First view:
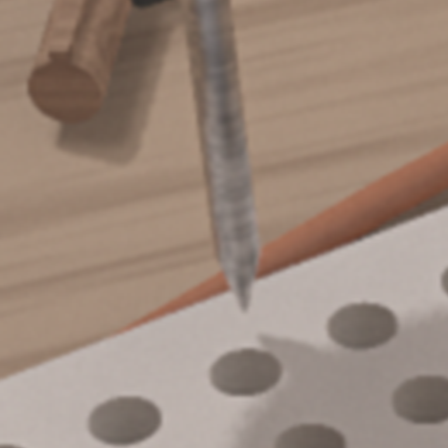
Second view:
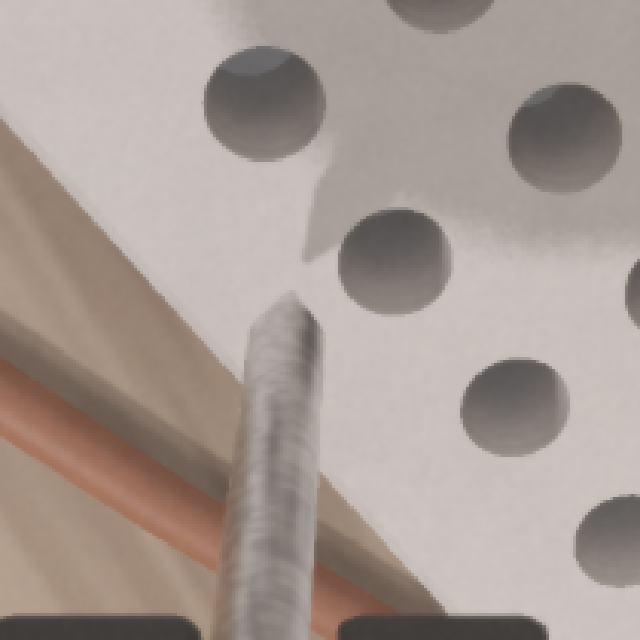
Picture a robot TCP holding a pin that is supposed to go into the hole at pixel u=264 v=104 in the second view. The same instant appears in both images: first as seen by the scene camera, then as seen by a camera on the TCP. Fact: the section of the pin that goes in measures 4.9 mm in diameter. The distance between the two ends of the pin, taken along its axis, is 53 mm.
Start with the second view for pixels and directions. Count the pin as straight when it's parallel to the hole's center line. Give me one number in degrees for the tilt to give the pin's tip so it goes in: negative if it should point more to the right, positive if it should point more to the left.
+7°

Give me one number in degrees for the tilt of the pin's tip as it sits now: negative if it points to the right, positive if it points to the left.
-7°

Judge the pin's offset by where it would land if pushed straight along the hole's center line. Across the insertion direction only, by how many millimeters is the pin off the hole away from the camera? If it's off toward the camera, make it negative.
+12.2 mm

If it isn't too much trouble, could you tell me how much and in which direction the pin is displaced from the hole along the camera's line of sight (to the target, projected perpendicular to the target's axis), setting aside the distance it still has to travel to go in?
12.2 mm away from the camera
